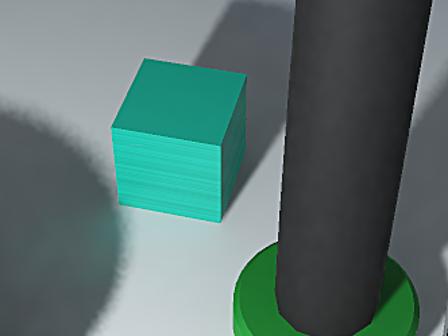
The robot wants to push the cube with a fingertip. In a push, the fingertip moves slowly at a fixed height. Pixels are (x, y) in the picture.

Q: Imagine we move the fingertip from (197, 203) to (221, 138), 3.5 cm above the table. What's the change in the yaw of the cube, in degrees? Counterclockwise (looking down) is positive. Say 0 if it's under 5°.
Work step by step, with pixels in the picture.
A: In the picture, it goes mostly up.
The center of mass is at (182, 140). Projected to the push's height, it's at (181, 132).
The push's line passes right of the center of mass.
Pushing up, right of the center of mass, turns it counterclockwise.
Answer: 45
